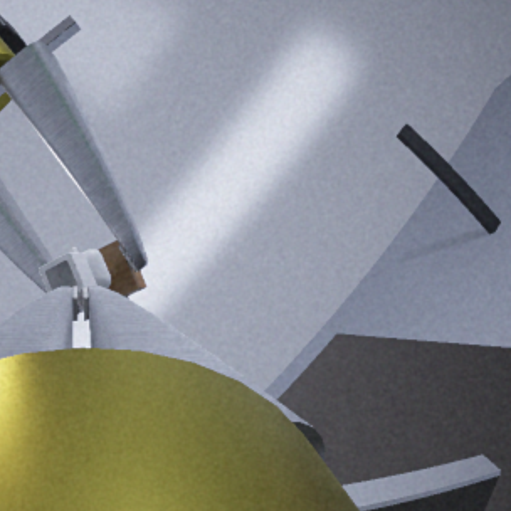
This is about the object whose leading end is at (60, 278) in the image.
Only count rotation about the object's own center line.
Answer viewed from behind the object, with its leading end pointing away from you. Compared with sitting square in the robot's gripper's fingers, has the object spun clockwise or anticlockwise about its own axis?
anticlockwise

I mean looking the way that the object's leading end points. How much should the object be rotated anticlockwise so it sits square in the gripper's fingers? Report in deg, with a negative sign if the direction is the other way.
-11.0
